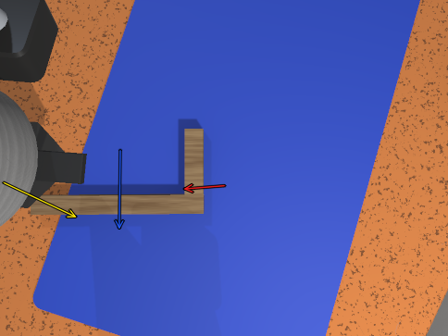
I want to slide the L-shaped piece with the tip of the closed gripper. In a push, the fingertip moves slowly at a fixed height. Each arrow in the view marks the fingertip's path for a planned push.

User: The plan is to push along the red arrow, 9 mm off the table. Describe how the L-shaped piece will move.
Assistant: It slides along with almost no turn.
